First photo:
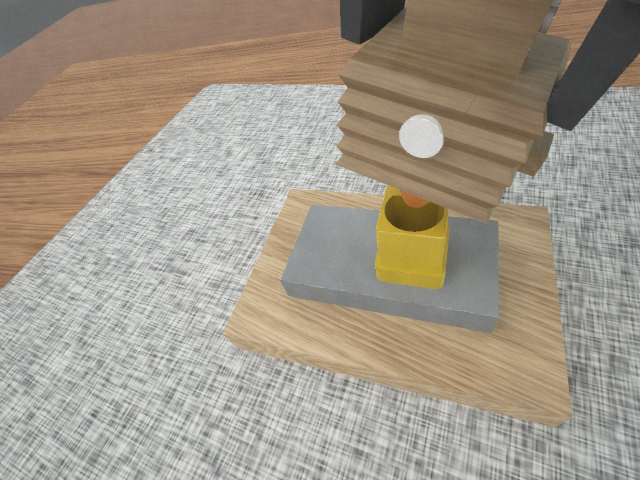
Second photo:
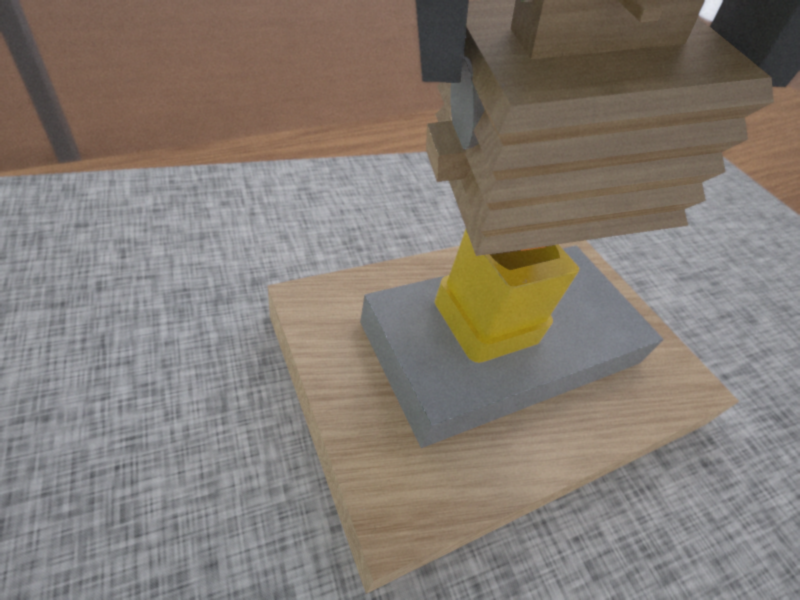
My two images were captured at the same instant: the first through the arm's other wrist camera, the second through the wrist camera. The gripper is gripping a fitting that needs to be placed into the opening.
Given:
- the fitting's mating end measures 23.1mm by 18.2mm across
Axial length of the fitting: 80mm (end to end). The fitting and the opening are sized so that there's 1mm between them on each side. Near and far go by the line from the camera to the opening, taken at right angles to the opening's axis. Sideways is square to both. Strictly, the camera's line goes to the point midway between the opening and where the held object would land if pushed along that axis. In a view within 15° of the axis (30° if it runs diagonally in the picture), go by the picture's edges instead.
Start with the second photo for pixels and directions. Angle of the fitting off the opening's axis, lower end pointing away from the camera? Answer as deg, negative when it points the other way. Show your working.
If it were straight, the fitting would be seen about 53° from end-on
It's seen about 45° from end-on
Its back end leans 53 - 45 = 8° closer to the camera, so its lower end points farther from the camera
=> 8
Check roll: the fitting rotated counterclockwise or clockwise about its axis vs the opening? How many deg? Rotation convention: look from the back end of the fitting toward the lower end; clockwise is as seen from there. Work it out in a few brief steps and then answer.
Across its lower end, its midline runs from [515, 245] to [544, 240]
Matched to the opening, that would run from [517, 247] to [542, 238]
So it's rolled about 14° clockwise
=> 14 deg clockwise
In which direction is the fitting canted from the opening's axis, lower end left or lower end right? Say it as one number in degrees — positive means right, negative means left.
6
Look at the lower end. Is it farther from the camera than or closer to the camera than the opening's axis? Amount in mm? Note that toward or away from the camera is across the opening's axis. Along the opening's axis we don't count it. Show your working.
The second photo: lower end at [530, 242], opening at [522, 247]
The first photo: lower end at [414, 199], opening at [413, 209]
Let g be the gap along the axis, d the offset away from the second photo's camera, and s the offset to the right in the second photo
s ≈ 1.5 mm
In the second photo it looks 2.4 mm out along the axis: 0.79 g + 0.61 d = 2.4
In the first photo it looks 4.1 mm out along the axis: 0.68 g - 0.39 d + 0.62 s = 4.1
Solving: g = 4.0 mm, d = -1.2 mm
=> 1.2 mm closer
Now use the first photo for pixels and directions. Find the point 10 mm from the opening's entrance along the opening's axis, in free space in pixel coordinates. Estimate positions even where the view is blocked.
[414, 192]
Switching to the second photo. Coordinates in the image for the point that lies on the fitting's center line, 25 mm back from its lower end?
[550, 178]
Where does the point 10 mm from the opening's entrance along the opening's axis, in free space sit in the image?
[533, 223]
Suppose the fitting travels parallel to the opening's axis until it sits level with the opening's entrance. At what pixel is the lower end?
[525, 252]
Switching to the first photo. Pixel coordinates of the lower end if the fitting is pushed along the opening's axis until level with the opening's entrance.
[414, 205]
